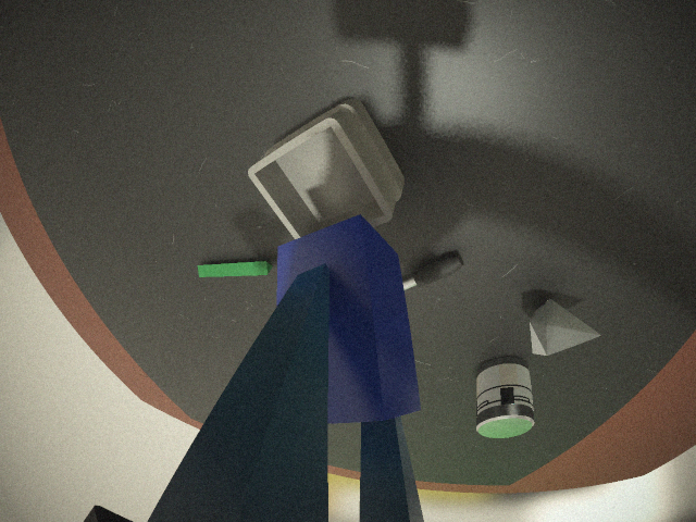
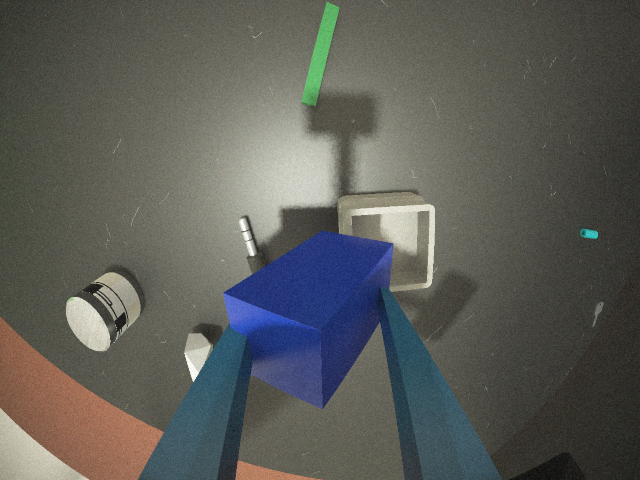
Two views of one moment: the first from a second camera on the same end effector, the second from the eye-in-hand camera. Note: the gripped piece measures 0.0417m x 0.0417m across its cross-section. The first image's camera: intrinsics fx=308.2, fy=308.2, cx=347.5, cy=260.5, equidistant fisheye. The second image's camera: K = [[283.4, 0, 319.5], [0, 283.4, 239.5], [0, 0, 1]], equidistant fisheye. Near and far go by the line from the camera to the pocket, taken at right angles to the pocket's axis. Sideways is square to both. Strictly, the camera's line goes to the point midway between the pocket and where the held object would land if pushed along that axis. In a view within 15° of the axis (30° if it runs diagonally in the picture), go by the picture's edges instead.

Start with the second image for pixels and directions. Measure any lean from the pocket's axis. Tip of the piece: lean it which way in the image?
Left
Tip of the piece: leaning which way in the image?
Right
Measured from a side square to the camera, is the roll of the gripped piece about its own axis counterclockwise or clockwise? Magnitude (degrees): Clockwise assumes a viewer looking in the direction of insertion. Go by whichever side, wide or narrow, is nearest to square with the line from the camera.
36 degrees counterclockwise
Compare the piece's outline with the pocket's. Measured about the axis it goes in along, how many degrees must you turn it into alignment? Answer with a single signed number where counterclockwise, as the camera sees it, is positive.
+5 degrees
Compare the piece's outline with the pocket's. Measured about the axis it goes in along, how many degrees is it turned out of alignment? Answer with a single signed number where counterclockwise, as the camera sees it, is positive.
-5 degrees
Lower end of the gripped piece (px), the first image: (341, 250)
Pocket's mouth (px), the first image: (316, 192)
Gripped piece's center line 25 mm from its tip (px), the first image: (345, 300)
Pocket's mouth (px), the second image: (392, 251)
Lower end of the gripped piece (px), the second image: (355, 271)
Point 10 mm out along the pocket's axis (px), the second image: (396, 257)
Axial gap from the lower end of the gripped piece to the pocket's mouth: 17 mm
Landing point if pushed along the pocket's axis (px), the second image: (351, 260)
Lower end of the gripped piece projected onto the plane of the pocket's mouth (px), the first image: (349, 230)
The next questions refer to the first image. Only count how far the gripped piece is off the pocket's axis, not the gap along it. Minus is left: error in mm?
24 mm
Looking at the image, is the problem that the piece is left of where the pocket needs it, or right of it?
It's right of it.
